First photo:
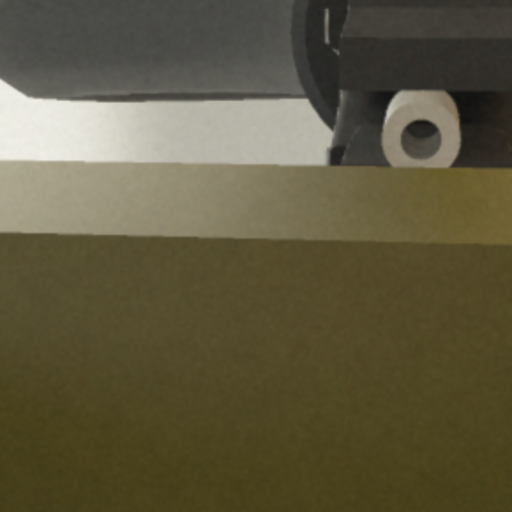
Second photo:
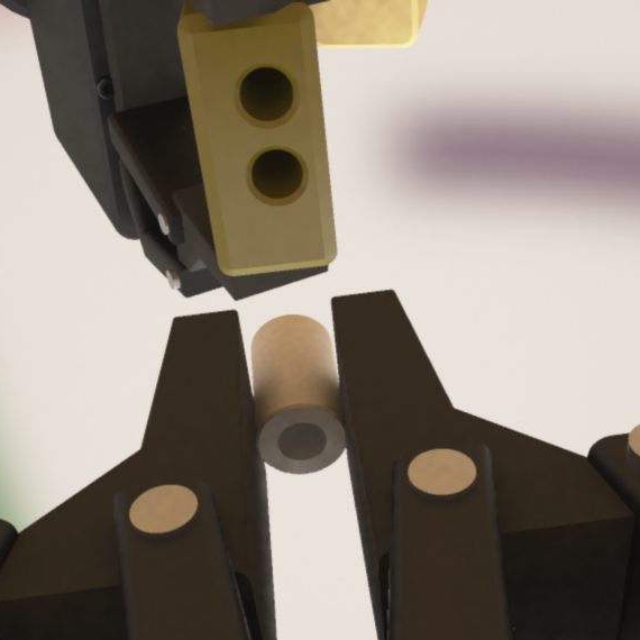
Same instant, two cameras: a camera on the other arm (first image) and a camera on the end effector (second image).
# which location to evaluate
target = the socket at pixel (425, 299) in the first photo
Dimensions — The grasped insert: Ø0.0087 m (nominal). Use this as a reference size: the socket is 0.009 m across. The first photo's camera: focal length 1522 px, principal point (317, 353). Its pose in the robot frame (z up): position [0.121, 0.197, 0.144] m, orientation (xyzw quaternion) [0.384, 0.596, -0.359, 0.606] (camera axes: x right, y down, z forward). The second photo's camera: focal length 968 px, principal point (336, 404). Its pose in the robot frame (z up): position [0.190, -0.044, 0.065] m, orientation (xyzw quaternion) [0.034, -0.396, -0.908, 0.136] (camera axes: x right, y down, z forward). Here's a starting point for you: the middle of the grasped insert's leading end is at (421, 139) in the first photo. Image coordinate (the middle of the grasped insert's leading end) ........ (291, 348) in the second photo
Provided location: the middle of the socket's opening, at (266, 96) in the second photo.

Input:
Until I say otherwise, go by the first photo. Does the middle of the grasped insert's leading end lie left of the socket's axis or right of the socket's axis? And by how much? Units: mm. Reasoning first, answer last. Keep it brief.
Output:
Tip at (421, 139), socket at (425, 299)
Gap along the axis ≈ 71.9 mm
Pushed straight in, it lands at (339, 284)
Its miss has a component of 86.7 px left
Scale that way ≈ 15.09 px/mm
Offset = 86.7 / 15.09 = 5.7 mm
Answer: Left, 5.7 mm
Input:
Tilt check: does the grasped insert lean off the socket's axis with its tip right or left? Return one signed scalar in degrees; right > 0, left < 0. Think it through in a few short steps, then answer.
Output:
Tip at (421, 139)
10 mm back along its center line: (421, 126)
If it were straight, that would be at (427, 128)
The difference has a component of 5.7 px left
At about 8.51 px/mm, that's 5.7 / 8.51 = 0.7 mm
Its back end leans asin(0.7 / 10) = 4° that way, so its tip points right
Answer: 4
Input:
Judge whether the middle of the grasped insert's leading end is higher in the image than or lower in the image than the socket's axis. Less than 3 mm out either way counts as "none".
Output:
none
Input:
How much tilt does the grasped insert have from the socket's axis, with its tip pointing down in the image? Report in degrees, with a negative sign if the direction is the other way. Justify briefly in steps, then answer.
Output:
Tip at (421, 139)
10 mm back along its center line: (421, 126)
If it were straight, that would be at (427, 128)
The difference has a component of 1.8 px up in the image
At about 8.54 px/mm, that's 1.8 / 8.54 = 0.2 mm
Its back end leans asin(0.2 / 10) = 1° that way, so its tip points down in the image
Answer: 1
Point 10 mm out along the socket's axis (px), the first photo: (435, 267)
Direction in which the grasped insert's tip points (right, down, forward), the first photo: [-0.07, 0.29, -0.95]
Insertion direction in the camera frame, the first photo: [-0.14, 0.27, -0.95]
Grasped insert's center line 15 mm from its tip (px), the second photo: (301, 438)
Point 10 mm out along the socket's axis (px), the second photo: (267, 115)
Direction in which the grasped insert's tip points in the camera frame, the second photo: [-0.10, -0.61, 0.79]
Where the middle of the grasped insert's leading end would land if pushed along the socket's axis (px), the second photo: (276, 129)
